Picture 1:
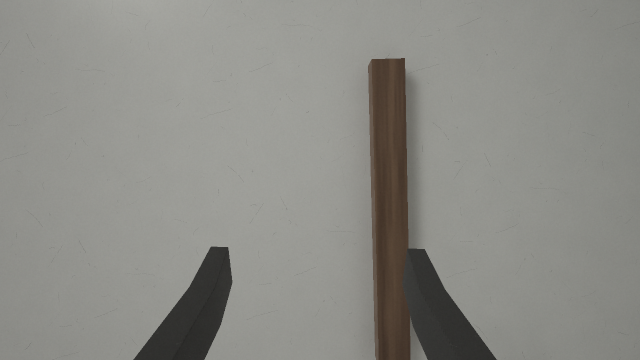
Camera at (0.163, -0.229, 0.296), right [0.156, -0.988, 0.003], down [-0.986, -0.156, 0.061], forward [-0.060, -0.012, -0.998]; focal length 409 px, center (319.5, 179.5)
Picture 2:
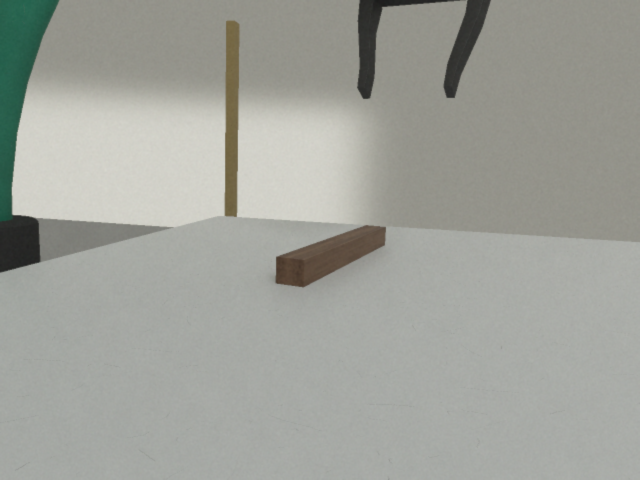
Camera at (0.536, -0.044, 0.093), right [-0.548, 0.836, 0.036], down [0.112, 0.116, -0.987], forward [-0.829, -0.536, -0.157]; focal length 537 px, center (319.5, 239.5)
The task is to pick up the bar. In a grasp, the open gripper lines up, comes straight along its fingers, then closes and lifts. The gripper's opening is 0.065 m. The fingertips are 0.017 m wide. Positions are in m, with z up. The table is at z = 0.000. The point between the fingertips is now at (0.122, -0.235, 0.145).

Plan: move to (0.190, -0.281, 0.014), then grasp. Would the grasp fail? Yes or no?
No

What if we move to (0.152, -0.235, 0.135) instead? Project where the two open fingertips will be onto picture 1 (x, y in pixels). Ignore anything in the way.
(246, 183) and (412, 185)

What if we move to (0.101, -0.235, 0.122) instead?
(236, 297) and (386, 298)

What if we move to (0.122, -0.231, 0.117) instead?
(236, 247) and (383, 248)

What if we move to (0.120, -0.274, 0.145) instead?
(332, 284) and (506, 285)
